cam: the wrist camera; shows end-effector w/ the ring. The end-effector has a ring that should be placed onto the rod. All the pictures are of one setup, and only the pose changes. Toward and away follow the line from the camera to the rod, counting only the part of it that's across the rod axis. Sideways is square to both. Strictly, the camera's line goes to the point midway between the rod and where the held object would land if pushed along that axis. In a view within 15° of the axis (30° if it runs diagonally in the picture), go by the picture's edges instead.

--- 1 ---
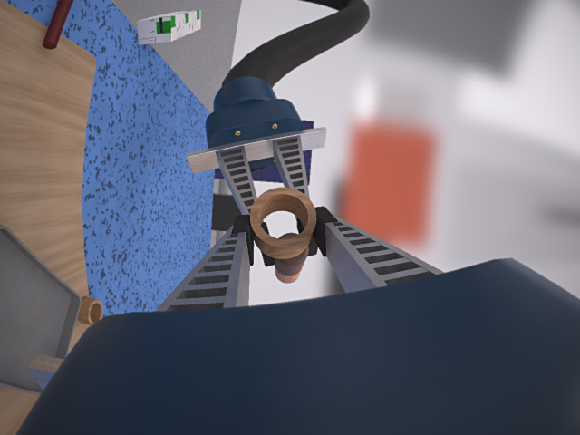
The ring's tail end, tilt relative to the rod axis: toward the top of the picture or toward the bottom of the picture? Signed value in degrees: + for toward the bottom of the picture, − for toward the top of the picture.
-5.3
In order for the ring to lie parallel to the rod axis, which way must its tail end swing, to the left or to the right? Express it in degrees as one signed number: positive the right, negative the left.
-1.2
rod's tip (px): (291, 248)
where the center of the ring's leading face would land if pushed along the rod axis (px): (281, 244)
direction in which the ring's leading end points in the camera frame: [-0.04, 0.45, 0.89]
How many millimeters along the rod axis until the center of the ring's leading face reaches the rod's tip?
Hard to tell from nearly end-on: roughly 17 to 37 mm. A look from the side would settle it.

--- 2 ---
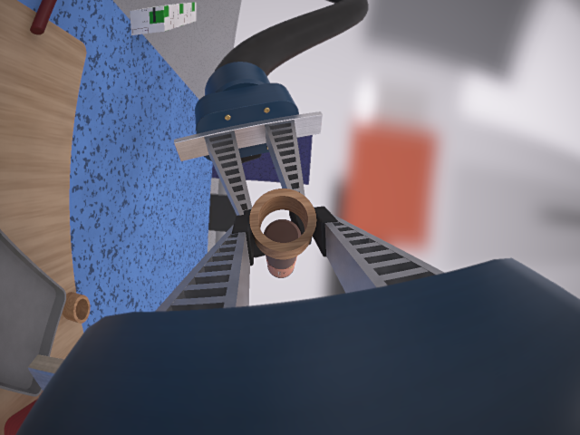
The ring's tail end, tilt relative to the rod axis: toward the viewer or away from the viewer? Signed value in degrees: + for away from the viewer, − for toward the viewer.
0.0
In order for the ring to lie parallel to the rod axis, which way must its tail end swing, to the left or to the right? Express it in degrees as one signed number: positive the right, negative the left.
0.0
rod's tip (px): (282, 236)
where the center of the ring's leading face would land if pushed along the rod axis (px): (282, 236)
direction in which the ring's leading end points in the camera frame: [-0.02, 0.37, 0.93]
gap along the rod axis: 11.1 mm

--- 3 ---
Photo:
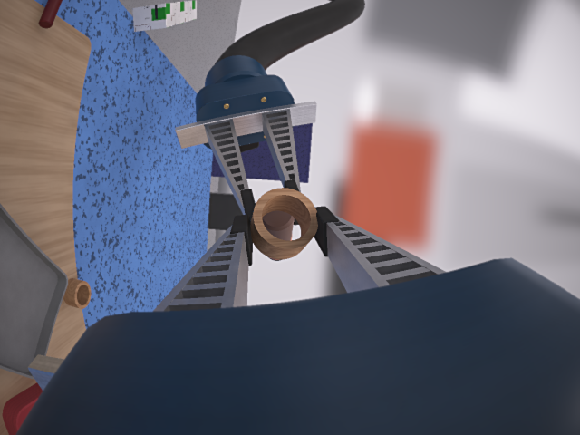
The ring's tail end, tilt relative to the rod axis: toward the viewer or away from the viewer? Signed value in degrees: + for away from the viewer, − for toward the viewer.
3.8
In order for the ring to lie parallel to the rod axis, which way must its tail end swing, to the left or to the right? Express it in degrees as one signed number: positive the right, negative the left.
-10.8
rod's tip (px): (276, 212)
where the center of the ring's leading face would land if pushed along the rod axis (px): (279, 238)
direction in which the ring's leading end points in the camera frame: [-0.20, 0.42, 0.88]
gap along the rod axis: 15.1 mm

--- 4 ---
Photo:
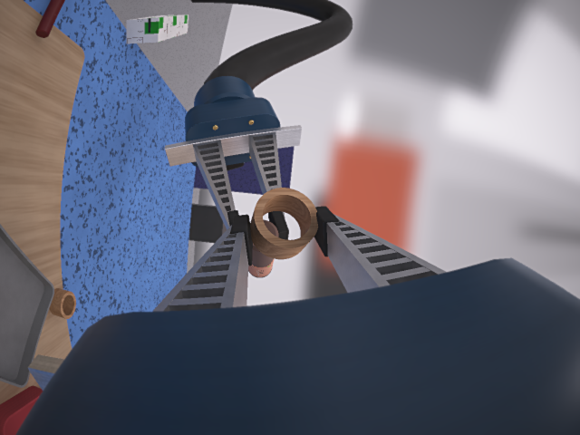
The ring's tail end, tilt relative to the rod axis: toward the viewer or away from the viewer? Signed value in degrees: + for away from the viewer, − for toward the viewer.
3.1
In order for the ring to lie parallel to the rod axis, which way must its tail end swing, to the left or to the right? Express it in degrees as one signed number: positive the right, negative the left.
-7.3
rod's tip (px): (261, 234)
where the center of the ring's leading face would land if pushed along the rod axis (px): (275, 247)
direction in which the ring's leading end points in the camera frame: [-0.22, 0.44, 0.87]
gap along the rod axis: 30.8 mm

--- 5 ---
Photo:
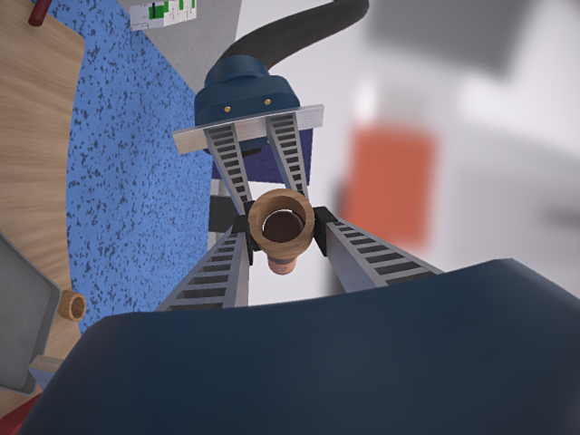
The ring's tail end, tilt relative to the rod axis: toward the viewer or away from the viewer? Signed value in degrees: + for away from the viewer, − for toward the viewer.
-0.8
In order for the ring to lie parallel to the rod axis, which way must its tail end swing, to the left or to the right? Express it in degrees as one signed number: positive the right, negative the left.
5.9
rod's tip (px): (283, 228)
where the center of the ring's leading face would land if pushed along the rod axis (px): (284, 231)
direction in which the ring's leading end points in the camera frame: [0.09, 0.37, 0.93]
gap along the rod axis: 1.9 mm

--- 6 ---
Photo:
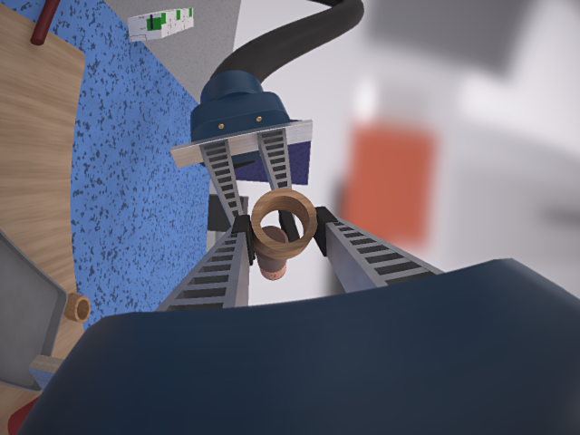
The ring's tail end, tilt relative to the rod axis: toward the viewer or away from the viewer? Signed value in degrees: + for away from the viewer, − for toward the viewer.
0.1
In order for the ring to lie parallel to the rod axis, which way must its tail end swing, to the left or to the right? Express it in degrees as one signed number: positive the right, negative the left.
-4.5
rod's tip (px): (270, 241)
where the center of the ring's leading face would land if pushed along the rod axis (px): (280, 241)
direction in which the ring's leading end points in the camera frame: [-0.10, 0.37, 0.92]
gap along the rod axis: 22.3 mm

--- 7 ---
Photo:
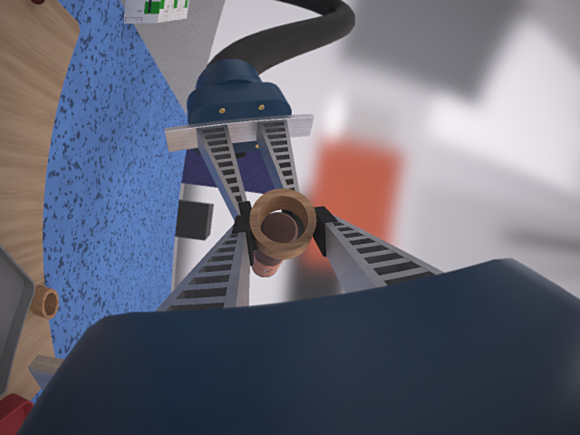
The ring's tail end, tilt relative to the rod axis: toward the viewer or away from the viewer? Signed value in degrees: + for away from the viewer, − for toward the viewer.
-5.3
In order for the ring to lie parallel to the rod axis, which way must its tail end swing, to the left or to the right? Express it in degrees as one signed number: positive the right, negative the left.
6.6
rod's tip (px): (279, 228)
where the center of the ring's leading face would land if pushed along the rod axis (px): (280, 234)
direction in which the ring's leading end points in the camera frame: [-0.02, 0.37, 0.93]
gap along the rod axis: 7.5 mm

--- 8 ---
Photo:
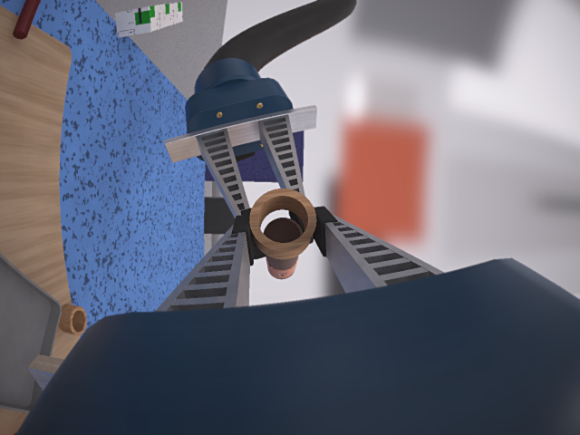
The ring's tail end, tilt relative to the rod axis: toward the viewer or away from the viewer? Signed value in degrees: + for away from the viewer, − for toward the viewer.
0.0
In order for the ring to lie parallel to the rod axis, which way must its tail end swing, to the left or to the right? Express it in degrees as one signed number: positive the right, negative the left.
0.0
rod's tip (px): (283, 235)
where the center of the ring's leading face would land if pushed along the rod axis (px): (282, 231)
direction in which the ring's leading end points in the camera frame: [-0.02, 0.37, 0.93]
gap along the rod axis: 1.8 mm
